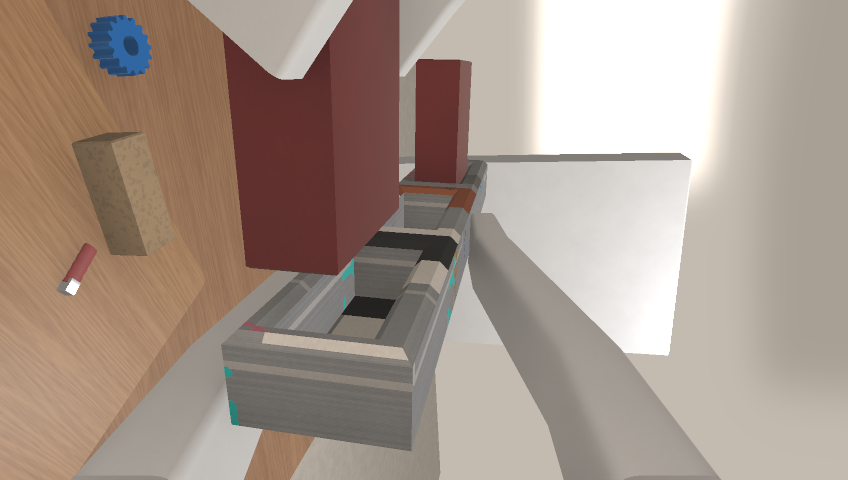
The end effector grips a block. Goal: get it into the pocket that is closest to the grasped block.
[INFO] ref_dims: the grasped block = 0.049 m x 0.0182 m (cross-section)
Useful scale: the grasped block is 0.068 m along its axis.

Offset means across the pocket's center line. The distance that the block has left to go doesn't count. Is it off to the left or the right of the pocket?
left
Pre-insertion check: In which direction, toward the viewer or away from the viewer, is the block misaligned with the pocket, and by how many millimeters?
Away from the viewer, 1.9 mm
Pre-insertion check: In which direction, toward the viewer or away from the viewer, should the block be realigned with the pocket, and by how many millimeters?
Toward the viewer, 1.9 mm
